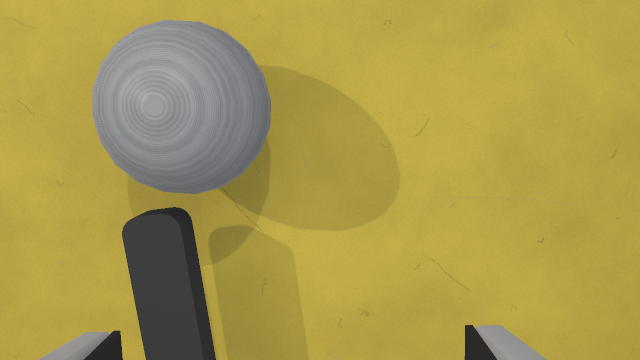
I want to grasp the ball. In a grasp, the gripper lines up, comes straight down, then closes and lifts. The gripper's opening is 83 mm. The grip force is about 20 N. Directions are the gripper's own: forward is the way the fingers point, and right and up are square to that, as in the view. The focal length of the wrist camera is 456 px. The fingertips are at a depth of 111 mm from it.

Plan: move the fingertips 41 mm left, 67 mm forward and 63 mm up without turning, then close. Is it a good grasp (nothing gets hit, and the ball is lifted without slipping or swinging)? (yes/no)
yes
